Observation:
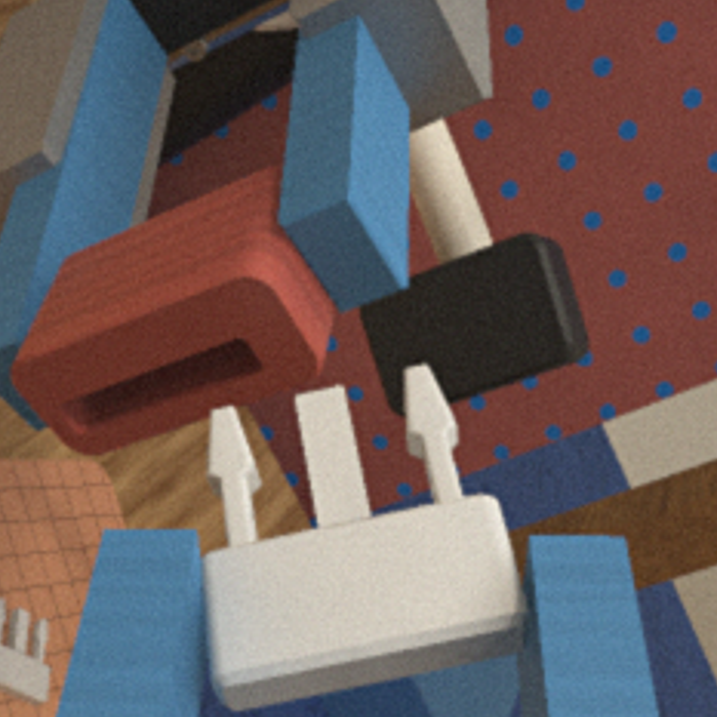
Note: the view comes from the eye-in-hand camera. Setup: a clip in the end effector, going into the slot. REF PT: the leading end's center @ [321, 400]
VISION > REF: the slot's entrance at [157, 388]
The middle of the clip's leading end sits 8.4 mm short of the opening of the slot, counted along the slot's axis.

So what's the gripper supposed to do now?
Swing the clip's tail end 18° left and 5° toward the camera, pivoting on its leading end. Roll it 20° counterclockwise, as seen from its tail end. Shift the clip 0.0193 m left and 0.0130 m away from the camera. Then push it straight in.
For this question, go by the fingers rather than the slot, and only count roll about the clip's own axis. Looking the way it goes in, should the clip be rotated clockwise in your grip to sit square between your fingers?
Yes
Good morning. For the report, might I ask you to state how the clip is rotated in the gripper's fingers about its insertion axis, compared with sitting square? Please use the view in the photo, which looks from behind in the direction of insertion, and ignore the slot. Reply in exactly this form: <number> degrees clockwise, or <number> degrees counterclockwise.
7 degrees counterclockwise
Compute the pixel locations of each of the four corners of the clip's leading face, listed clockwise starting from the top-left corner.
[209, 411], [427, 363], [430, 390], [218, 436]
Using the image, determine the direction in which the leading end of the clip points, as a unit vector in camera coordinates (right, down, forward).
[-0.16, -0.84, 0.53]
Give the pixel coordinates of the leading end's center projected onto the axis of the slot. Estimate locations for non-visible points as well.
[141, 432]
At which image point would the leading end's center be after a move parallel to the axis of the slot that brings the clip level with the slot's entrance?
[330, 355]
